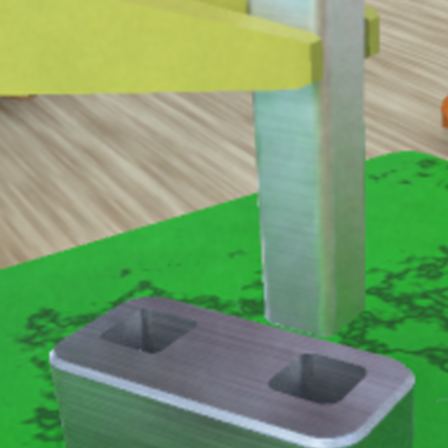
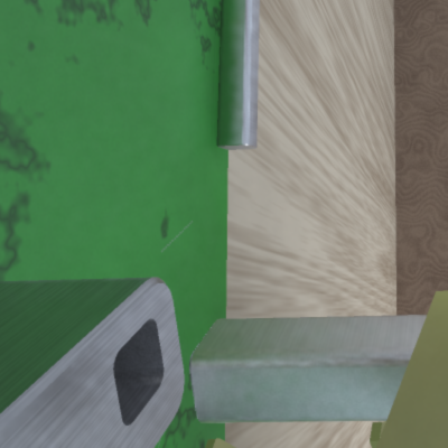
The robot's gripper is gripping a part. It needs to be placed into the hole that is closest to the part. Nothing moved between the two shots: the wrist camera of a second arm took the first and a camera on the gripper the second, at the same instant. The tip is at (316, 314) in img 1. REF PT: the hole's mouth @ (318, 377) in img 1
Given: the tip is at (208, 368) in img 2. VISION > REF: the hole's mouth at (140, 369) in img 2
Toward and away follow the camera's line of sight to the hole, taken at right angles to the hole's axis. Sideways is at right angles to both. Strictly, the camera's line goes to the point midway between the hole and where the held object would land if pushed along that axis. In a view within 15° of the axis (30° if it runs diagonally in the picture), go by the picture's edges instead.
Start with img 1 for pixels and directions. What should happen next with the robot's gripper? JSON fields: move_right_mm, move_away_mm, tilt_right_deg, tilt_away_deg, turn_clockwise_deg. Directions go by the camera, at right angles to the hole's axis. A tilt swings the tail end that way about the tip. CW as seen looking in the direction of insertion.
{"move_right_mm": 0.0, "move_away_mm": 0.0, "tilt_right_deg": 0, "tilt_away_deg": 0, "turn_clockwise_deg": 0}

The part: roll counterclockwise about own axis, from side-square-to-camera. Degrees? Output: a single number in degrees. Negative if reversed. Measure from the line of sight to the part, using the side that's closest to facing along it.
-32
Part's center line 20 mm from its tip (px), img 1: (312, 188)
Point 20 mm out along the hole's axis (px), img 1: (314, 261)
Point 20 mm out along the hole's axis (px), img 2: (262, 367)
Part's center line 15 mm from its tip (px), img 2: (300, 367)
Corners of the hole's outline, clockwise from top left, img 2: (154, 312), (165, 378), (124, 433), (110, 358)
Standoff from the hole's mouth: 11 mm
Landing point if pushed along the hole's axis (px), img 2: (140, 369)
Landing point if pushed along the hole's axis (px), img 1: (318, 377)

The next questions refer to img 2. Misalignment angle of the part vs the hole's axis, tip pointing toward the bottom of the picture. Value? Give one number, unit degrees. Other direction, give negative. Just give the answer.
0
